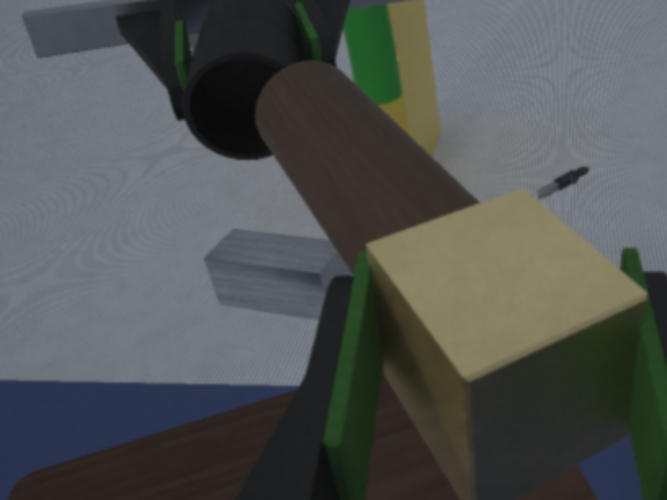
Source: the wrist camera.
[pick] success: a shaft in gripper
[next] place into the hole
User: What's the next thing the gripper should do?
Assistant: Swing the shaft's tail end 16° to the left and 3° further from the camera, pivoting on its leading end. Shift the shaft 14.0 mm to the left and 2.3 mm further from the camera. Then slide it straight in.
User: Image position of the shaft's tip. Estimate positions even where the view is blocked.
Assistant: (305, 107)
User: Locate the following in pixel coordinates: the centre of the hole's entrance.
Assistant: (245, 108)
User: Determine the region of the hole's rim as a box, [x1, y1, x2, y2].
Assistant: [189, 58, 300, 154]
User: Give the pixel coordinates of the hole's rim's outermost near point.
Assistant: (245, 58)
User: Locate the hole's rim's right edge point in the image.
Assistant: (300, 110)
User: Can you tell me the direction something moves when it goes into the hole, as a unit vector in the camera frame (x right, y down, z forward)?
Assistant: [-0.21, -0.48, 0.85]
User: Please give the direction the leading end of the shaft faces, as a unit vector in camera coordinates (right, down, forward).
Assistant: [-0.48, -0.43, 0.77]
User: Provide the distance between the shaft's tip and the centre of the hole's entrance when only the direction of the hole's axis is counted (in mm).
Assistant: 3.2
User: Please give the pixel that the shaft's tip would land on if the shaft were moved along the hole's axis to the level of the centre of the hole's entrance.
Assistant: (304, 101)
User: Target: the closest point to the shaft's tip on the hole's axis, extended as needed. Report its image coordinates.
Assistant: (245, 114)
